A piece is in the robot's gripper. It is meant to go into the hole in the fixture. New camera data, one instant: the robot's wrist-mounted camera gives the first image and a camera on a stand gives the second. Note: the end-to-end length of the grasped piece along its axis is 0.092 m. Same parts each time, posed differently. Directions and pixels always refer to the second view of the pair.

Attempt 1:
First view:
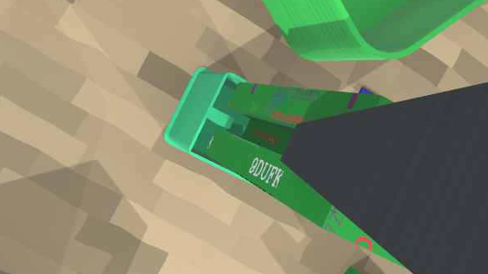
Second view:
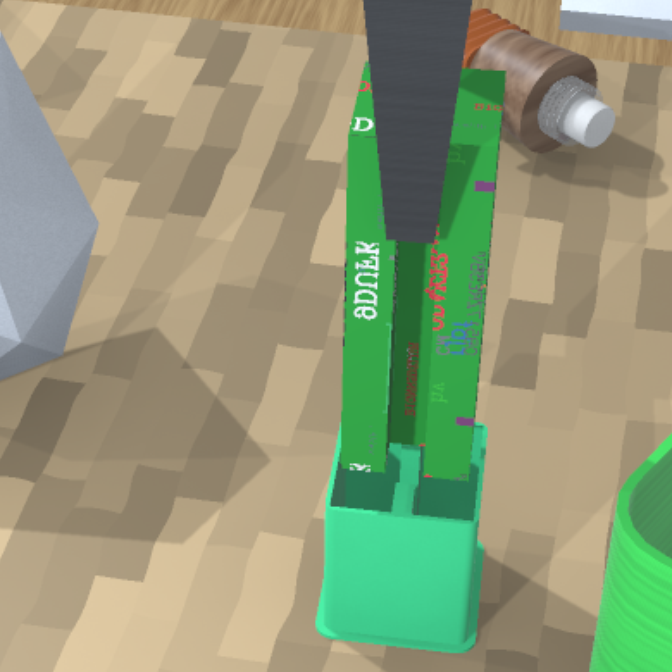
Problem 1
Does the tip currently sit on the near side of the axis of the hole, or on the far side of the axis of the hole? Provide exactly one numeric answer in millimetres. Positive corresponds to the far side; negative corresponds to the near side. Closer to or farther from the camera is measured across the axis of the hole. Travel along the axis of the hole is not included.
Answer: 0.0
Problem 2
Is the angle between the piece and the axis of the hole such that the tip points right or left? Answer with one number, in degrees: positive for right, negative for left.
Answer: 0
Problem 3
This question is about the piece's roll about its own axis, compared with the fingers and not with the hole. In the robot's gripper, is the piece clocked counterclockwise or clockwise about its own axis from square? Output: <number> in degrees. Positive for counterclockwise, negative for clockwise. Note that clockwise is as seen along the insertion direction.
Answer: 0

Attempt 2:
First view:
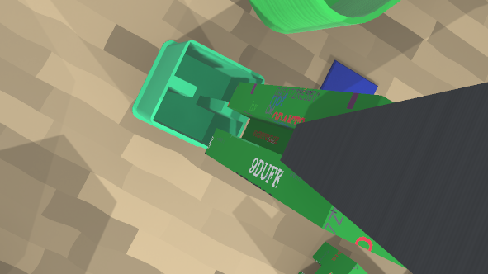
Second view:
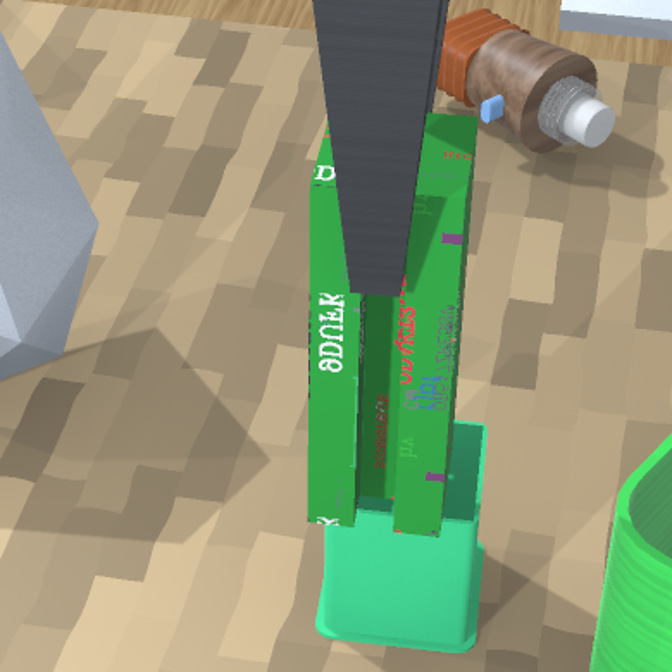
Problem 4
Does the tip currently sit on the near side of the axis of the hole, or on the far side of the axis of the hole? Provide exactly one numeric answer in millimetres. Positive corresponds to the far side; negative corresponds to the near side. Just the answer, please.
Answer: -19.3
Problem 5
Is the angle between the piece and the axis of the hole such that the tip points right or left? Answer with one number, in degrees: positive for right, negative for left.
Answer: 0
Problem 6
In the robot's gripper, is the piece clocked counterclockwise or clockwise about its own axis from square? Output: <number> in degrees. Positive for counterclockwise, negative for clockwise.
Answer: 0

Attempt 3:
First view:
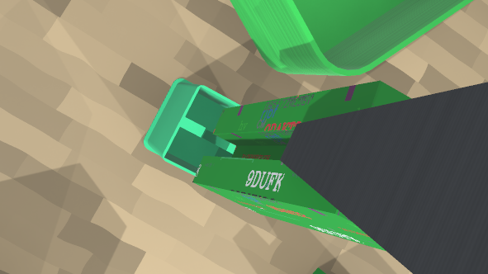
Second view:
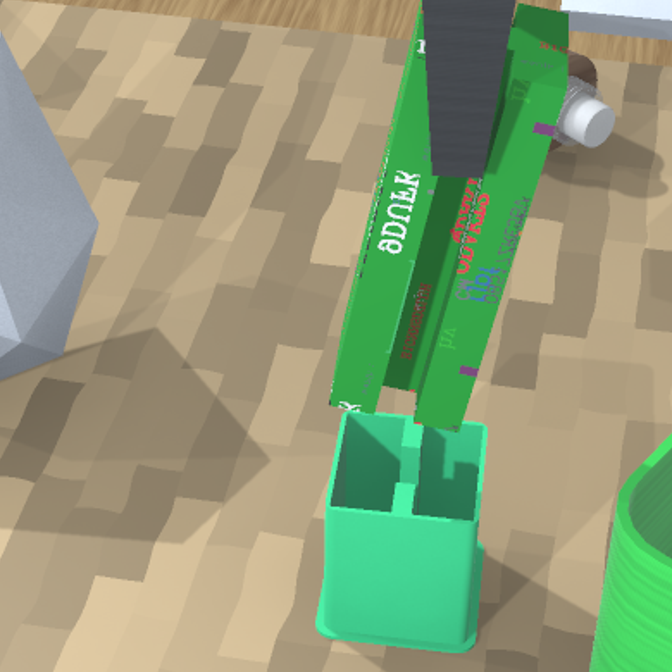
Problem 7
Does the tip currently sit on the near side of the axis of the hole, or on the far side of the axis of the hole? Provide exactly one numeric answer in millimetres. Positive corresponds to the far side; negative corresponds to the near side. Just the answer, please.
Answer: -3.0
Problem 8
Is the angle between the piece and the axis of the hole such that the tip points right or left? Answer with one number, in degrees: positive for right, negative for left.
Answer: -10
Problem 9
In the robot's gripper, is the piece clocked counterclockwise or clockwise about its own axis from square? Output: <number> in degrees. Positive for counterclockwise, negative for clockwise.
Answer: 0

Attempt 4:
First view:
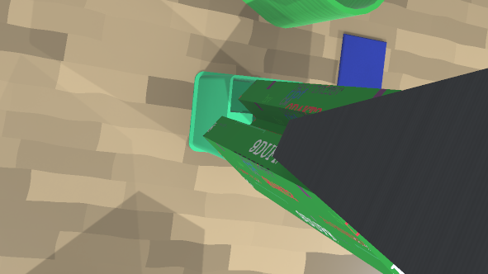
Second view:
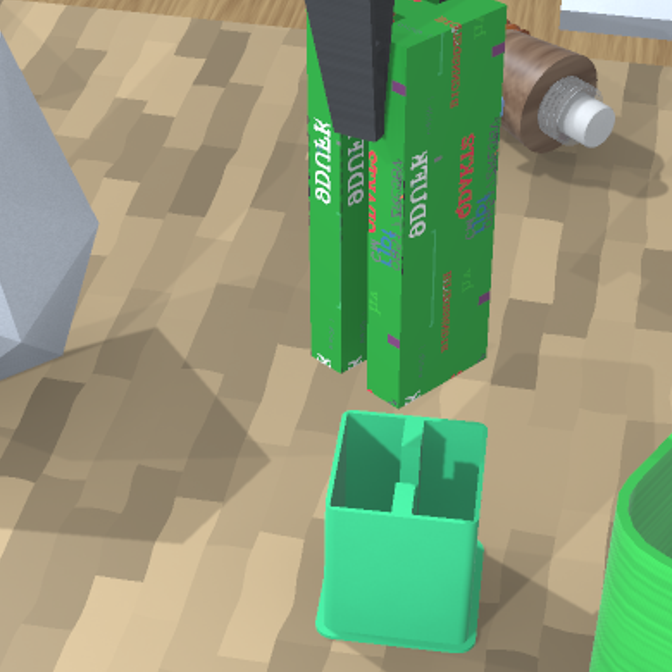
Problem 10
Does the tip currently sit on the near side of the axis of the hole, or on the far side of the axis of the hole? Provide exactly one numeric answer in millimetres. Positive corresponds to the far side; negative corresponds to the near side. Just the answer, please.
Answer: 14.9
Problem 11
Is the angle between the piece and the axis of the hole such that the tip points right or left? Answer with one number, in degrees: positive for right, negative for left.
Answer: 1
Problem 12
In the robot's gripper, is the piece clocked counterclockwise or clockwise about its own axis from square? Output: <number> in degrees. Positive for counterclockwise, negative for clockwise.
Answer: -18

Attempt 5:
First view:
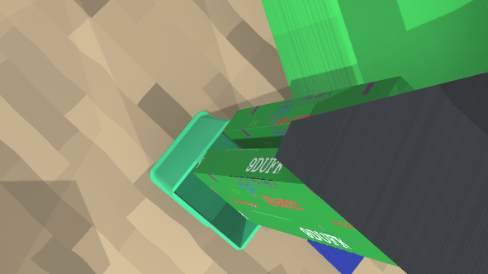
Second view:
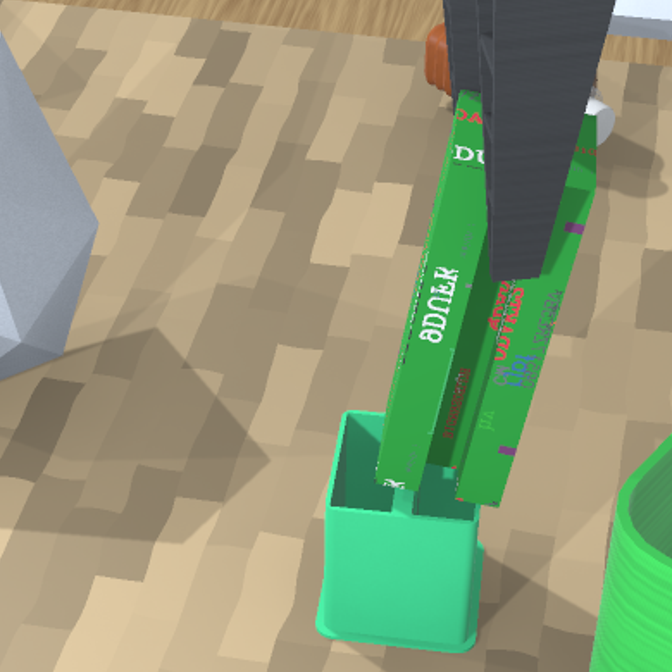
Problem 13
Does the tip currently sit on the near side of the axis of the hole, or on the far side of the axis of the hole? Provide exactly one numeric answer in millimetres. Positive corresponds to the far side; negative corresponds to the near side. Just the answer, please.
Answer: 2.3
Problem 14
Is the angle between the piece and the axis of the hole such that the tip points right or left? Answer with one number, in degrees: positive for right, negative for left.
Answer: -8
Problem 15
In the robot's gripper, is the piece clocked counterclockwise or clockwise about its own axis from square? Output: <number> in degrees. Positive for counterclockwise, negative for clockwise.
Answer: -14

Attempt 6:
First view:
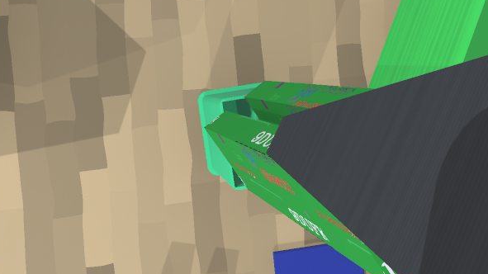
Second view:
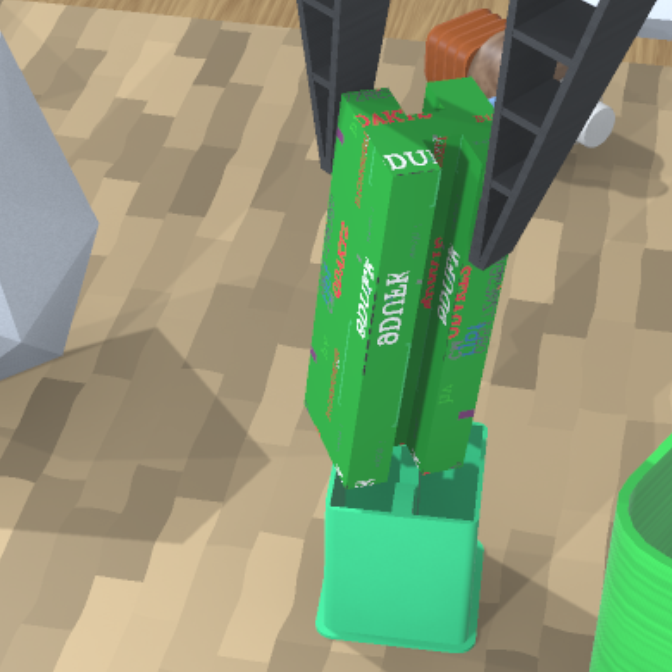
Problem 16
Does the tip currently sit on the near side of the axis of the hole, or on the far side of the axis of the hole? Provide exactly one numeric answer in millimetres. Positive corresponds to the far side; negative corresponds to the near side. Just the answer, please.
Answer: 3.5
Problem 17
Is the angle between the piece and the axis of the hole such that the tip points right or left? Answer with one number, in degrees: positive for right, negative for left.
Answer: -5
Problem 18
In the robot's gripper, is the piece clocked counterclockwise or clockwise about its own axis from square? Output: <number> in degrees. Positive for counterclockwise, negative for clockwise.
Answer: -27
